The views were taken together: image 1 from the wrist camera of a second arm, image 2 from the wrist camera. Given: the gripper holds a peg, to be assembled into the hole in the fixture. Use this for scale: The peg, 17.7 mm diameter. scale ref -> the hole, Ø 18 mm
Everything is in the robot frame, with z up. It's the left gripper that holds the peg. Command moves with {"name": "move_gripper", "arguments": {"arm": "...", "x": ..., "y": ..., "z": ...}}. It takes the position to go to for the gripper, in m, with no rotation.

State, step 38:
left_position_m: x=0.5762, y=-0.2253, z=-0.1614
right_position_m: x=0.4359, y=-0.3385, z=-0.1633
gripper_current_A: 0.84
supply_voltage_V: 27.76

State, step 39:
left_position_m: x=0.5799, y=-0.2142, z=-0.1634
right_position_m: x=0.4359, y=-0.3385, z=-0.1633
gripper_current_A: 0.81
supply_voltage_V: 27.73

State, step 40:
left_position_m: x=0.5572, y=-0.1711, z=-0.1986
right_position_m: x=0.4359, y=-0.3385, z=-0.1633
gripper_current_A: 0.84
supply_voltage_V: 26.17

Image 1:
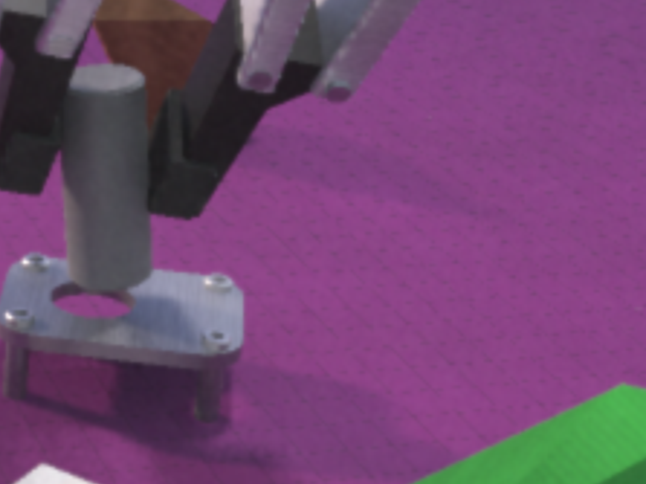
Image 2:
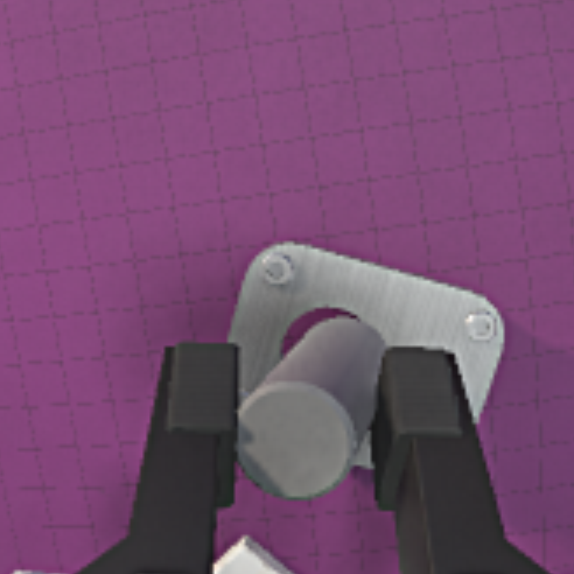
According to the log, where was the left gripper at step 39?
x=0.5799, y=-0.2142, z=-0.1634
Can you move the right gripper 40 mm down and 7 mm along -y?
{"name": "move_gripper", "arguments": {"arm": "right", "x": 0.4359, "y": -0.3455, "z": -0.2033}}
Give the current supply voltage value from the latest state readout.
26.17 V
